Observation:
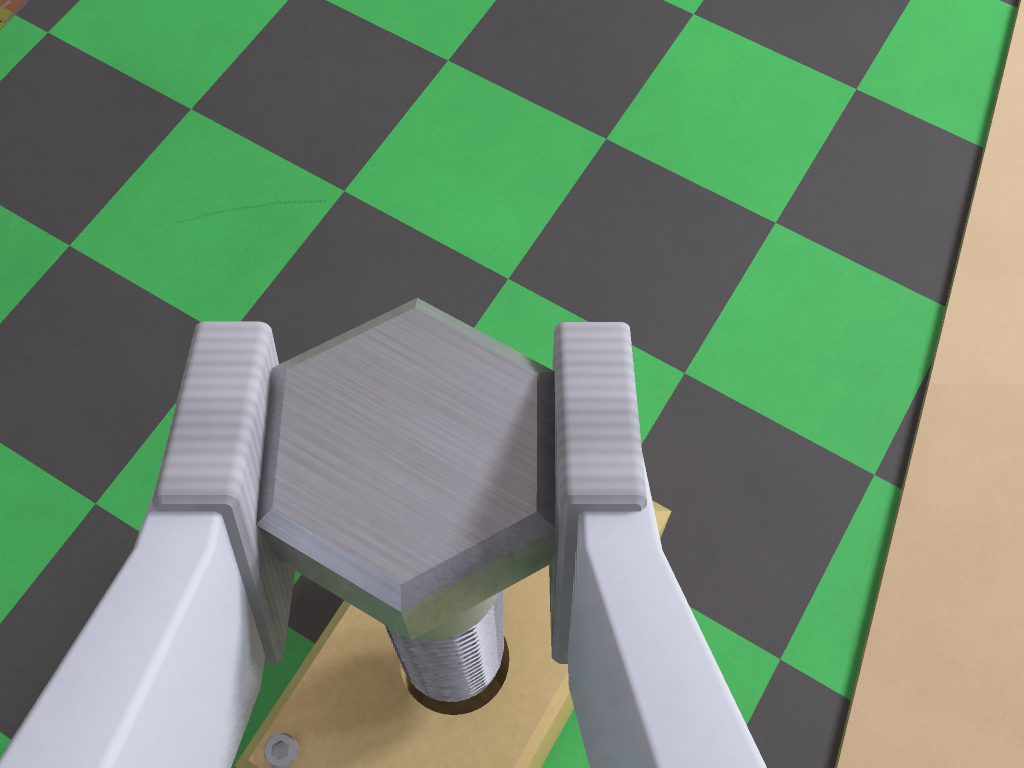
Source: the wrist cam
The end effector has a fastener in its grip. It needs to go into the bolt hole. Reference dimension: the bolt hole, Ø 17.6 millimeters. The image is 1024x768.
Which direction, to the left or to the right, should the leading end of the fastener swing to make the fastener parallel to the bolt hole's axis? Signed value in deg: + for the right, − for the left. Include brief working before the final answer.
Leading end at (451, 650)
50 mm back along its center line: (433, 561)
If it were straight, that would be at (433, 560)
The difference has a component of 0.0 px to the left
At about 8.78 px/mm, that's 0.0 / 8.78 = 0.0 mm
Its tail end leans asin(0.0 / 50) = 0° that way
So: 0

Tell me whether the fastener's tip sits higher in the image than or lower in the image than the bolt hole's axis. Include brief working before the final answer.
Leading end at (451, 650), bolt hole at (454, 658)
Gap along the axis ≈ 9.5 mm
Pushed straight in, it lands at (454, 663)
Its miss has a component of 4.3 px toward the bottom of the picture
Scale that way ≈ 6.29 px/mm
Offset = 4.3 / 6.29 = 0.7 mm
So: lower

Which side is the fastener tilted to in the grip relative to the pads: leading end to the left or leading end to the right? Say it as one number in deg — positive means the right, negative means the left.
0

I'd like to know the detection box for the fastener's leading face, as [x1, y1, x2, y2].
[404, 604, 498, 698]

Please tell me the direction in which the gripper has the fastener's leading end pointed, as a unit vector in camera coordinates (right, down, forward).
[-0.01, 0.41, 0.91]

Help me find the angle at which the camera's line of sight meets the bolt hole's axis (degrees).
11 degrees

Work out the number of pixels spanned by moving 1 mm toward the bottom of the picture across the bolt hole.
6.3
